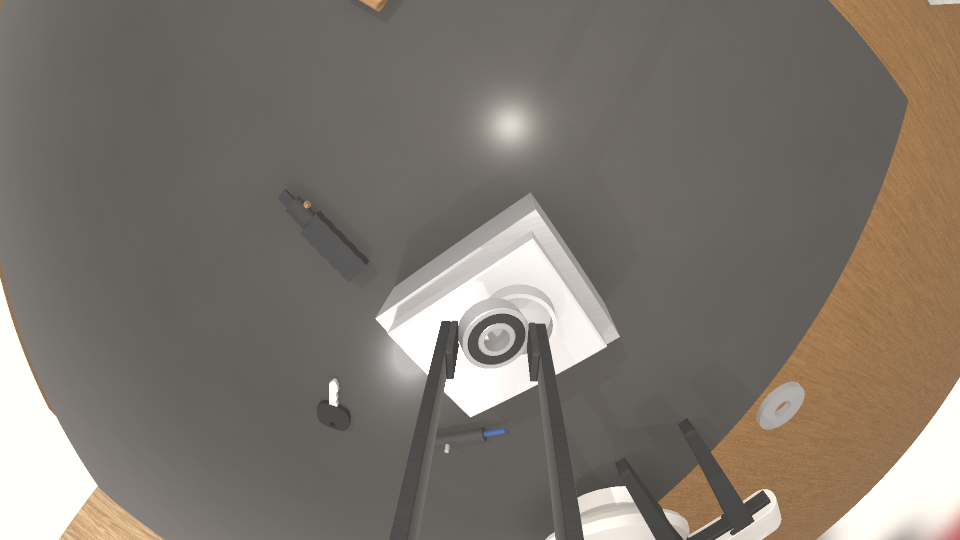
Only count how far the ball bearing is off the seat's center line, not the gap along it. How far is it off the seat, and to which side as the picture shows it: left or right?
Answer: 9.9 mm to the left

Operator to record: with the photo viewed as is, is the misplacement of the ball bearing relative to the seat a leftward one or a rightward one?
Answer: Leftward

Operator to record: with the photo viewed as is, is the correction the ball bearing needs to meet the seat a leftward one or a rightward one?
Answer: Rightward

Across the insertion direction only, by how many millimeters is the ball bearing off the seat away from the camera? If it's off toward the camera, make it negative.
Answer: -3.3 mm

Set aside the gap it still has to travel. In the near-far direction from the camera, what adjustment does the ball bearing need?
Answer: Move it farther from the camera.

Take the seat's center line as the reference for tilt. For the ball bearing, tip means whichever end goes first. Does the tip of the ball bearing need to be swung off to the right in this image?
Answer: Yes.

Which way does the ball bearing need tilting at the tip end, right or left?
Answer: Right
